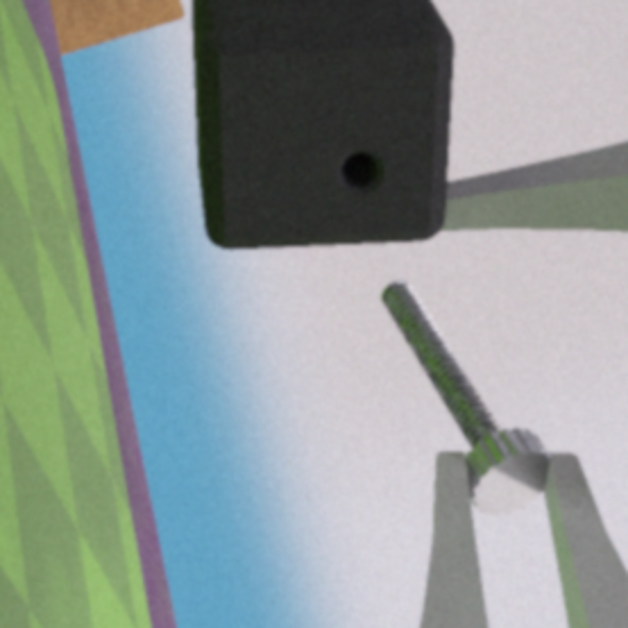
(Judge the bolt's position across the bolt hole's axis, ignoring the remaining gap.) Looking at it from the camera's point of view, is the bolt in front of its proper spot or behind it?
behind
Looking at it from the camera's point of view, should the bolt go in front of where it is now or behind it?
front
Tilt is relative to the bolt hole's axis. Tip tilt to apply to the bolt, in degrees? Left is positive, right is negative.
-9°
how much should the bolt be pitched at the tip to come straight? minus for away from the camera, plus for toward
-19°
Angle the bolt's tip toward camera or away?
away
